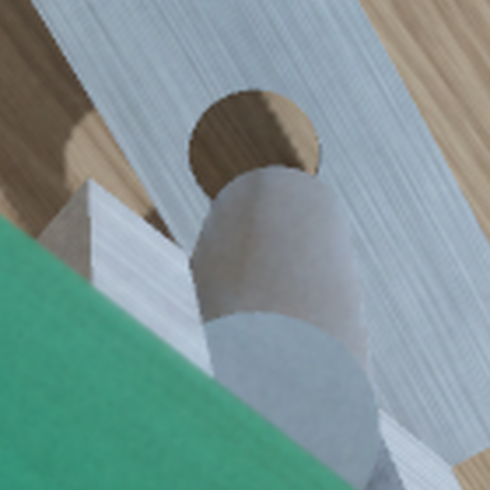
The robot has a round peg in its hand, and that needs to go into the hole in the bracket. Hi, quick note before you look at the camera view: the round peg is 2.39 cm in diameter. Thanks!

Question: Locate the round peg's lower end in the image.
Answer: [276, 240]
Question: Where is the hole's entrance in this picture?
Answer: [254, 155]
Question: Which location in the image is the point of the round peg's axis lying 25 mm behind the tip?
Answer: [273, 272]
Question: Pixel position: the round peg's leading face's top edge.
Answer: [279, 166]
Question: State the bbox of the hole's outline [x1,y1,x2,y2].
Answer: [188, 90, 319, 219]
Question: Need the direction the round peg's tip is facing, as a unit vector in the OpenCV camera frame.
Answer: [0.14, -0.27, 0.95]
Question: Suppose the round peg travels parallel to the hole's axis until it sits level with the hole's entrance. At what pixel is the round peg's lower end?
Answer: [259, 141]
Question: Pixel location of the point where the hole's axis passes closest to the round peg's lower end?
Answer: [270, 258]
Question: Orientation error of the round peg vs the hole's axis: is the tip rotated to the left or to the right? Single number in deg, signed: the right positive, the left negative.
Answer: +4
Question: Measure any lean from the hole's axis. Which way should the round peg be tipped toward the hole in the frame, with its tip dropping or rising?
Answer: rising
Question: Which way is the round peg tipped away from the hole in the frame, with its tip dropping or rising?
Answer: dropping
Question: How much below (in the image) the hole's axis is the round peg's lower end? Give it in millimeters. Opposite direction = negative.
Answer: -3
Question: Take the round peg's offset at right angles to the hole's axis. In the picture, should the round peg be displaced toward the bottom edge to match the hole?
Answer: Yes
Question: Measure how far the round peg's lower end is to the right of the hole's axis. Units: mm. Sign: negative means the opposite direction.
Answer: +1
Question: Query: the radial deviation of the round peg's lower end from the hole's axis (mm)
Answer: 3
